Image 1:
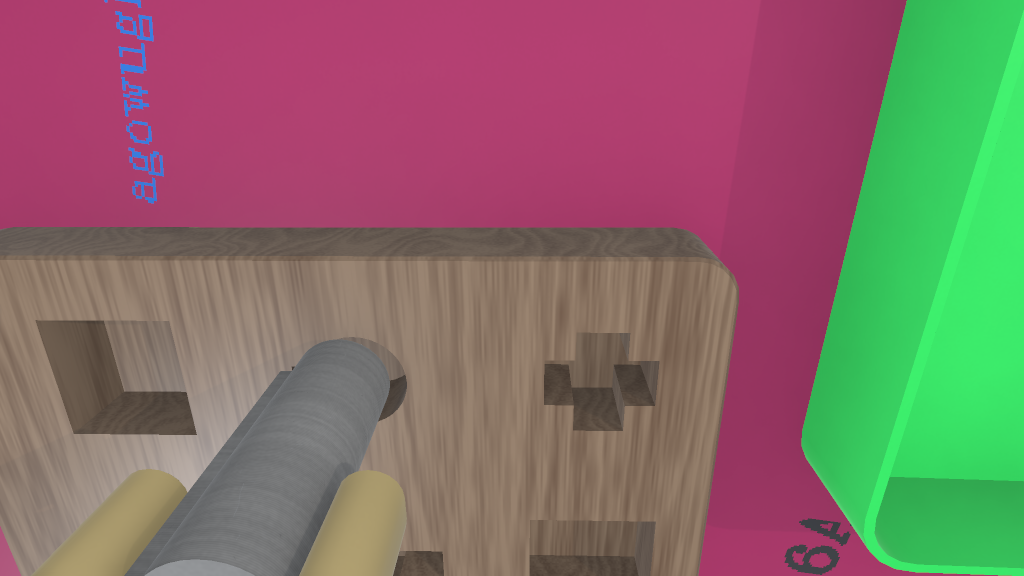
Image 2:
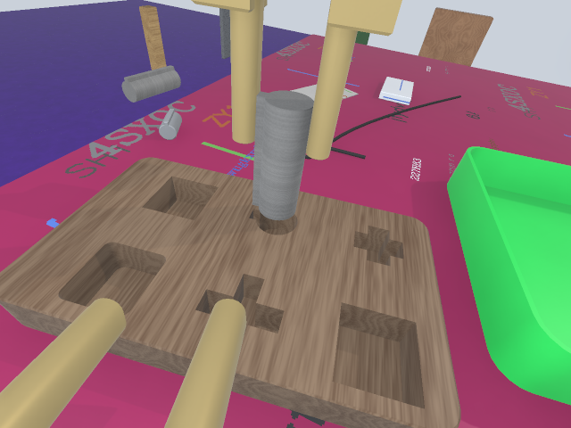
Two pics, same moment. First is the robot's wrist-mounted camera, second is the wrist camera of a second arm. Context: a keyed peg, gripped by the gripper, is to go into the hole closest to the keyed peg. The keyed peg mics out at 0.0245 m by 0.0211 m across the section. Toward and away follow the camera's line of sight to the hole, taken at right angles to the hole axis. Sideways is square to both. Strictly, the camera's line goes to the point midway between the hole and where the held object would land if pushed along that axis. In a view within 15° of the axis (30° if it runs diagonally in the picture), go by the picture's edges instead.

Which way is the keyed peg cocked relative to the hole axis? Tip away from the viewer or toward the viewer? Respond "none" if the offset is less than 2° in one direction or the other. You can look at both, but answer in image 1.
none
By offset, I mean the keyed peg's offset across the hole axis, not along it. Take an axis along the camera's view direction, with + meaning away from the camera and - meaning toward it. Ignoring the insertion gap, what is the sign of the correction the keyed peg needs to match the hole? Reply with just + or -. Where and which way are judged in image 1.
+
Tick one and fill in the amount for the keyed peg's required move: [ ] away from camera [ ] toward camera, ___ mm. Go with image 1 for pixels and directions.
Away from camera, 3 mm
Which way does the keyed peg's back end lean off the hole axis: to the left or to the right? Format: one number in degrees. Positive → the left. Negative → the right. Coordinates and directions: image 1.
0
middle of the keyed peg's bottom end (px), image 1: [343, 381]
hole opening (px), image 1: [357, 381]
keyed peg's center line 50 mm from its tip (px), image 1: [248, 554]
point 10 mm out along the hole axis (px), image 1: [345, 405]
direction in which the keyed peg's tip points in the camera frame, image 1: [0.02, -0.37, 0.93]
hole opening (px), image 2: [276, 219]
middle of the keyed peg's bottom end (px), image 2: [277, 207]
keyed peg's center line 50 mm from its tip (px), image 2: [287, 124]
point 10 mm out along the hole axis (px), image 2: [278, 206]
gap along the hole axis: 6 mm
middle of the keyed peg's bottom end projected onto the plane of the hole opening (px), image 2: [276, 215]
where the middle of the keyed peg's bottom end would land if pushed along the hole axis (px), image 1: [350, 368]
